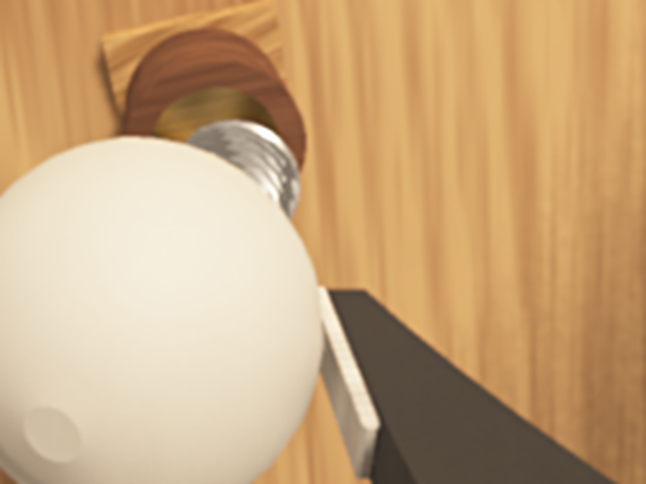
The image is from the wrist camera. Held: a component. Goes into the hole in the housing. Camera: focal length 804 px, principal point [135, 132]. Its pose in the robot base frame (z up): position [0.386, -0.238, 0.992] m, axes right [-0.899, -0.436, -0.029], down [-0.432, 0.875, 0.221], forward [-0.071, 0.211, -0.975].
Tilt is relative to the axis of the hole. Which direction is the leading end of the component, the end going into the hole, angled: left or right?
right

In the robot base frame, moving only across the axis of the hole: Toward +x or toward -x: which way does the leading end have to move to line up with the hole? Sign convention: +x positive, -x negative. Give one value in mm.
5

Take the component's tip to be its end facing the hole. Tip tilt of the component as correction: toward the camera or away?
As correction, the tip should be tilted 9° toward the camera.

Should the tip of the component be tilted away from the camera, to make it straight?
No

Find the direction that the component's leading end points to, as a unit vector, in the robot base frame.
[-0.26, -0.23, -0.94]

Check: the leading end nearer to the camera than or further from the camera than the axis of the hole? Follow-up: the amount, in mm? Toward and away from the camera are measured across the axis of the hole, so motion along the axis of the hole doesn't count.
Further, 4 mm

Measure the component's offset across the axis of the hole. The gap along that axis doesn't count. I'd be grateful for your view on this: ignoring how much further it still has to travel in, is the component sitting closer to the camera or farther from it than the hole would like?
farther

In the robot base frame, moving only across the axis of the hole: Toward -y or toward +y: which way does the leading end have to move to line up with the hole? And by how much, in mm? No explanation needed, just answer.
-y, 1 mm

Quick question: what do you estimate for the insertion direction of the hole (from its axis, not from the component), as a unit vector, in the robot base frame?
[0.09, -0.11, -0.99]

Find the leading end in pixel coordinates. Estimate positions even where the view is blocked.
[238, 179]

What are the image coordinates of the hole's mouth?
[215, 149]

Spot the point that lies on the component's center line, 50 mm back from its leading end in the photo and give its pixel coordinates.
[151, 298]

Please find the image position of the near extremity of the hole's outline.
[198, 90]

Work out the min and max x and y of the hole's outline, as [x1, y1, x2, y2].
[150, 87, 280, 208]

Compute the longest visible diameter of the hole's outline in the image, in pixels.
131 px

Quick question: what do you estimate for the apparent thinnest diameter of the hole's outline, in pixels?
120 px

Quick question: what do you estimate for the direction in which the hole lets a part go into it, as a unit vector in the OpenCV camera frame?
[0.00, -0.35, 0.94]

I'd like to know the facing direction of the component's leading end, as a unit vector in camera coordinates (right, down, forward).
[0.36, -0.29, 0.88]

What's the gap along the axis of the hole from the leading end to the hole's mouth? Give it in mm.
9 mm

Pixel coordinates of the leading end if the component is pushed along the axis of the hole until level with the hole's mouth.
[233, 161]
